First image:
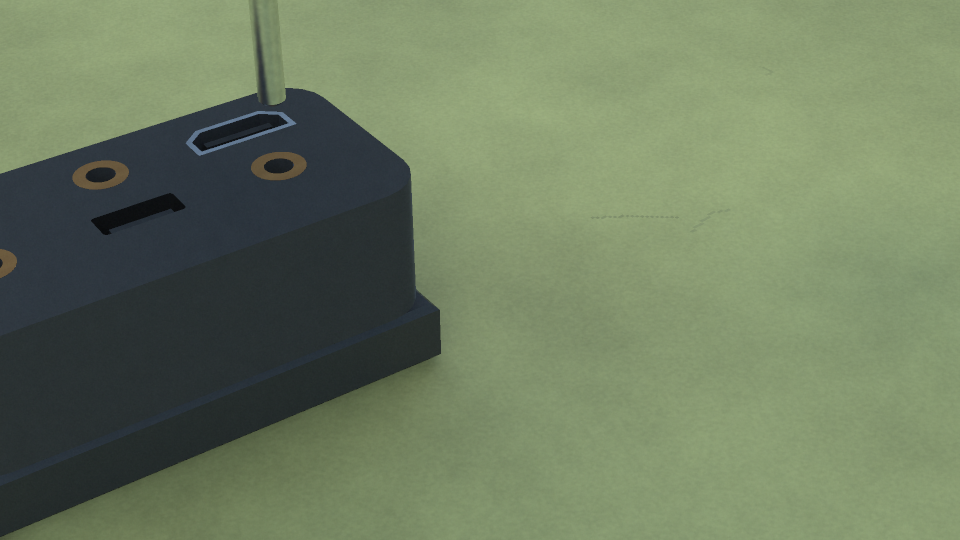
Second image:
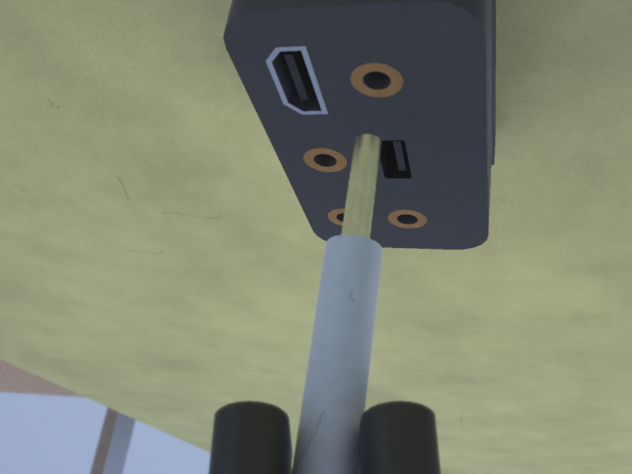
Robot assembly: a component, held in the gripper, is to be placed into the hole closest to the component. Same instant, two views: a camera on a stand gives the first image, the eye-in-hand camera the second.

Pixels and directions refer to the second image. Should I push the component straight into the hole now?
Yes. It's lined up and straight, so slide it straight in.
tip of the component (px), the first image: [272, 101]
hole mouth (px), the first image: [278, 166]
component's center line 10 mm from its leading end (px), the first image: [266, 39]
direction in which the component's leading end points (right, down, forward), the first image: [0.01, 0.83, 0.56]
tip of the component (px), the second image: [368, 138]
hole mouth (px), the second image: [376, 80]
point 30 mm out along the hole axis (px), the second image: [354, 256]
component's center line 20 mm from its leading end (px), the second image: [352, 260]
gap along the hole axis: 10.6 mm
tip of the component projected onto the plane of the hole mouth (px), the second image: [375, 80]
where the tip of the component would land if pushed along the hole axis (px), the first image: [278, 165]
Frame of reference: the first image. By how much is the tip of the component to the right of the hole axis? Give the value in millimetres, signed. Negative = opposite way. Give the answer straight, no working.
-0.1
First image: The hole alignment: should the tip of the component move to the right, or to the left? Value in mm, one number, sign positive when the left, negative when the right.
-0.1
